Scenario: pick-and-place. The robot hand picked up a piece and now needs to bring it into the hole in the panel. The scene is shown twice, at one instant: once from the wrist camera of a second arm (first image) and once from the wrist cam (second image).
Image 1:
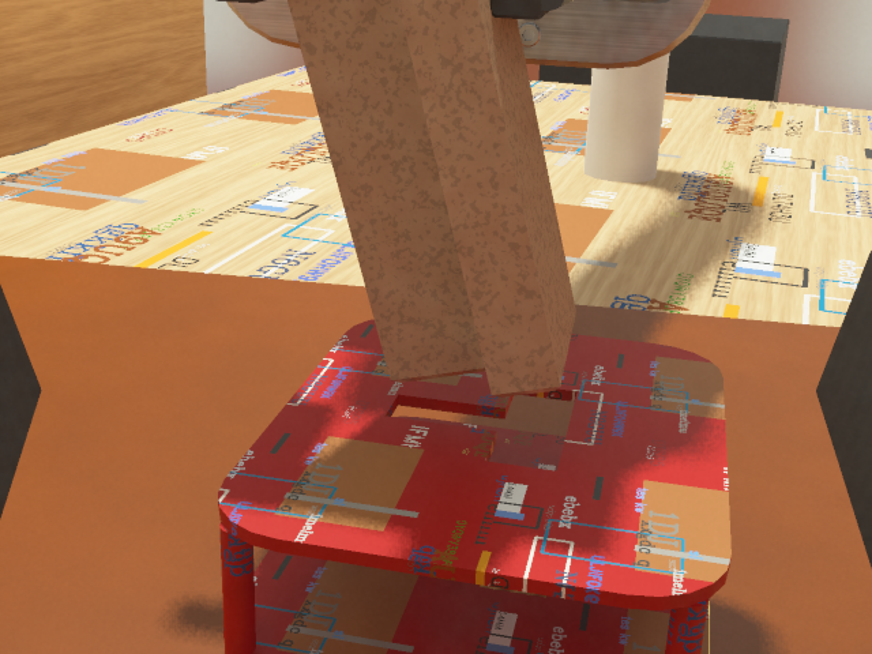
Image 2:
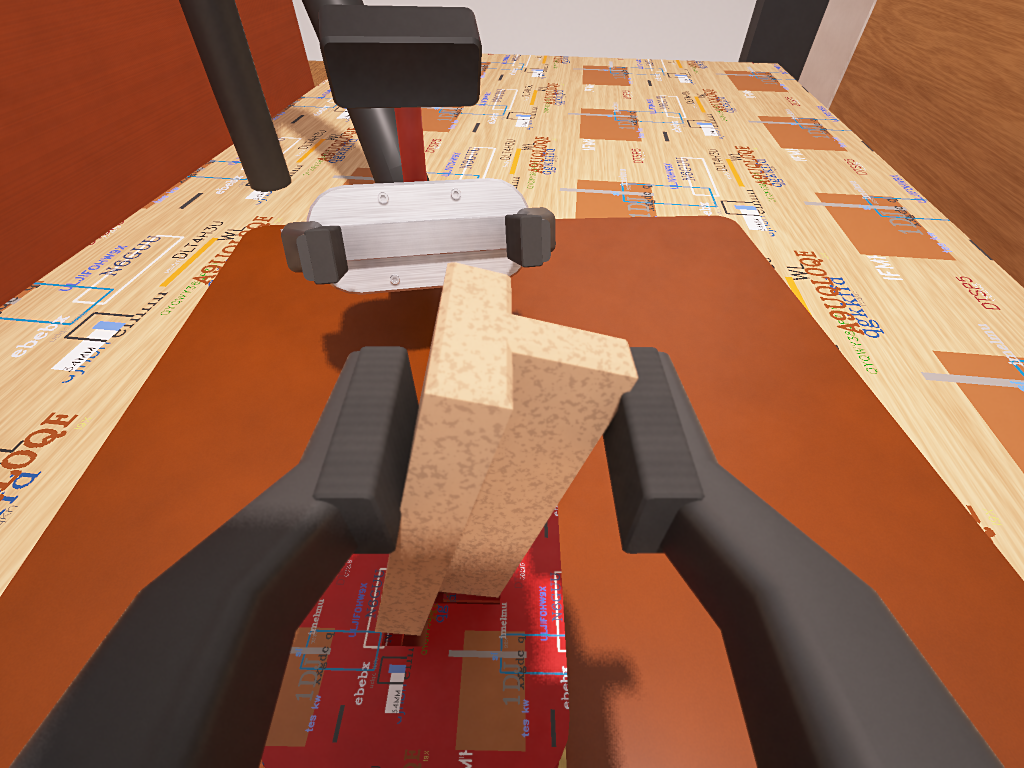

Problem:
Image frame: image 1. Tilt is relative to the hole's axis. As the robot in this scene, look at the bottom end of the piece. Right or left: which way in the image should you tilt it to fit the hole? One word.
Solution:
left
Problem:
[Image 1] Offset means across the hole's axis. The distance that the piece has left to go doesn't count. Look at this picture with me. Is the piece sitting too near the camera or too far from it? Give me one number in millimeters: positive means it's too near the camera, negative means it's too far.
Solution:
-1 mm
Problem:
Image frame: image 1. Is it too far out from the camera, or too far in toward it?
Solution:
Too far out from the camera, 1 mm.
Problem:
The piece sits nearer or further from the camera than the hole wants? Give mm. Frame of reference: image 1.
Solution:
Further, 1 mm.
